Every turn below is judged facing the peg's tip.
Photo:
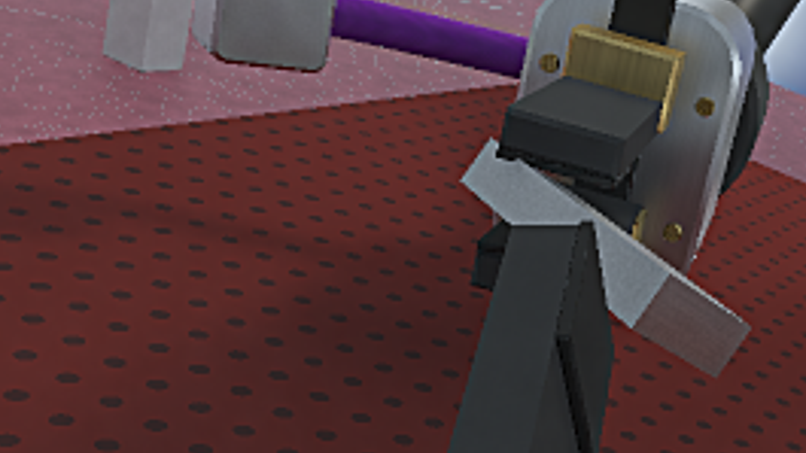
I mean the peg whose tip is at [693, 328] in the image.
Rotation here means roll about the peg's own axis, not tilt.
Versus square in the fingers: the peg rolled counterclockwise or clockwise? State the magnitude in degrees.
Clockwise, 25.6°

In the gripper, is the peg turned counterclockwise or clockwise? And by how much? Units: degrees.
Clockwise, 25.6°
